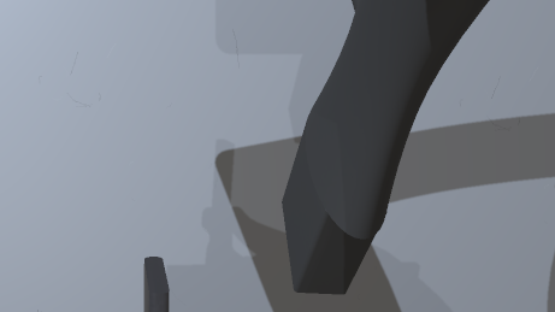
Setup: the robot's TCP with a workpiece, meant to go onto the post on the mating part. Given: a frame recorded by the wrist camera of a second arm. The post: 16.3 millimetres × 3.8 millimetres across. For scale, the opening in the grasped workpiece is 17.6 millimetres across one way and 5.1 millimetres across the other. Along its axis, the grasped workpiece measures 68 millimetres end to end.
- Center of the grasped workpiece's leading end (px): (311,245)
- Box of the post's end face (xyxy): [144, 256, 169, 293]
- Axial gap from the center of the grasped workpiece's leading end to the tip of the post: 6 mm
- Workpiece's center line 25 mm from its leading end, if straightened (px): (325,117)
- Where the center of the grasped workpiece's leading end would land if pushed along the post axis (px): (309,272)
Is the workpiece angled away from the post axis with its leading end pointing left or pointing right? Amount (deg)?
6° left
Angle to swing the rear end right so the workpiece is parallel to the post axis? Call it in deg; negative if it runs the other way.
-6
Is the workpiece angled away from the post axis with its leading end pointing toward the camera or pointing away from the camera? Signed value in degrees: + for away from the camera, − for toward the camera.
31
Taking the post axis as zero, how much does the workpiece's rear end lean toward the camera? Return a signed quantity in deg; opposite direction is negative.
31
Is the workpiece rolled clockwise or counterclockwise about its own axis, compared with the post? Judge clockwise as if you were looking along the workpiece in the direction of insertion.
Clockwise
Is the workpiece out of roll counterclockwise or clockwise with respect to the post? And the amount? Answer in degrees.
4° clockwise
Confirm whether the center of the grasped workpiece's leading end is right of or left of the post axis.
Right
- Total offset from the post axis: 30 mm
